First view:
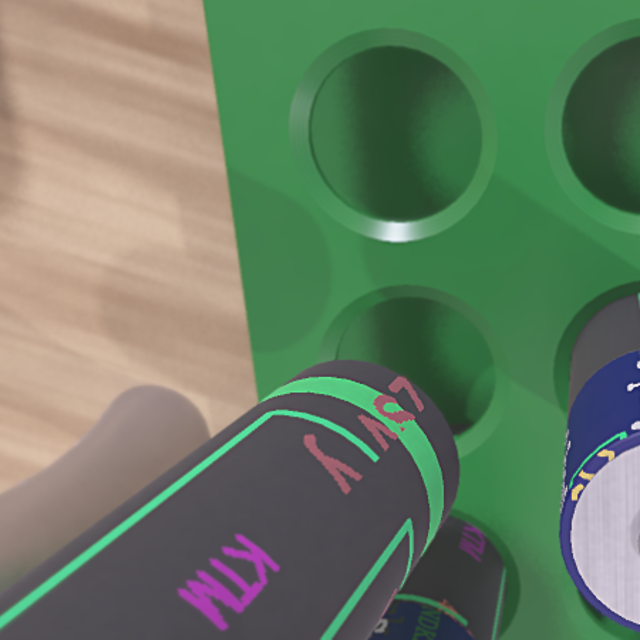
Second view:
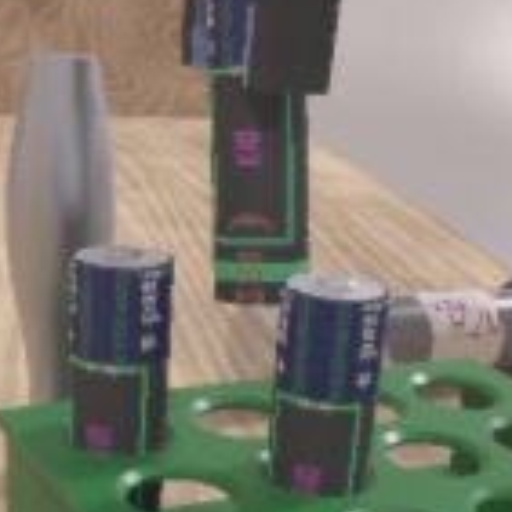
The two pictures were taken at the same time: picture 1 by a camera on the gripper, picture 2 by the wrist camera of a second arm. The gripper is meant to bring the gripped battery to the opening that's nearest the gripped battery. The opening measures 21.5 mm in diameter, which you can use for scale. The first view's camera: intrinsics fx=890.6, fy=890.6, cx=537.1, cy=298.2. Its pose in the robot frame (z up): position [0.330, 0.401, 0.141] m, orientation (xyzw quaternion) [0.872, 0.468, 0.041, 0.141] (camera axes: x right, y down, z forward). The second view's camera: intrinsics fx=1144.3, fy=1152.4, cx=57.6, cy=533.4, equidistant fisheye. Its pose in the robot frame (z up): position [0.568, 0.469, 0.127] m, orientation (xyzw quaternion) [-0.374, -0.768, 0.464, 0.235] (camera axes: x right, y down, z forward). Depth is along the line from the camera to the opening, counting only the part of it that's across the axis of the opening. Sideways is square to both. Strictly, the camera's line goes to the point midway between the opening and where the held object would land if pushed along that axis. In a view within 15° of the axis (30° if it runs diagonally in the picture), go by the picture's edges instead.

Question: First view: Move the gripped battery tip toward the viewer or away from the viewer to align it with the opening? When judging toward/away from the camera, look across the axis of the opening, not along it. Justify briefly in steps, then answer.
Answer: The first view: tip at [362, 456], opening at [412, 378]
The second view: tip at [261, 300], opening at [243, 415]
Let g be the gap along the axis, d the offset away from the first view's camera, and s the offset to the right in the first view
s ≈ -0.9 mm
In the first view it looks 9.2 mm out along the axis: 0.41 g + 0.91 d + 0.01 s = 9.2
In the second view it looks 25.3 mm out along the axis: 0.93 g - 0.36 s = 25.3
Solving: g = 26.9 mm, d = -2.0 mm
Final answer: Away

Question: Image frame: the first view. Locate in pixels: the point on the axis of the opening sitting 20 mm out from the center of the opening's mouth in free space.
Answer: [376, 446]

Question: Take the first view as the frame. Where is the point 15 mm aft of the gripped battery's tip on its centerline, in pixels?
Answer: [289, 533]

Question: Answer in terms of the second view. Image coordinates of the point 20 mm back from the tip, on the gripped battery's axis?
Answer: [260, 208]

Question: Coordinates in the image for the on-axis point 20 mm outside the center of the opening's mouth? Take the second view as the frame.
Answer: [249, 330]

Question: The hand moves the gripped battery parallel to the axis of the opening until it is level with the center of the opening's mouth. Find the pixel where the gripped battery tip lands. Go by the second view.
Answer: [252, 415]

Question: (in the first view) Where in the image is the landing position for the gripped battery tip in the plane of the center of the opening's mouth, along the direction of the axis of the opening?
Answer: [413, 362]

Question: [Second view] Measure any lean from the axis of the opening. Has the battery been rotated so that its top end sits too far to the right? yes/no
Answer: no
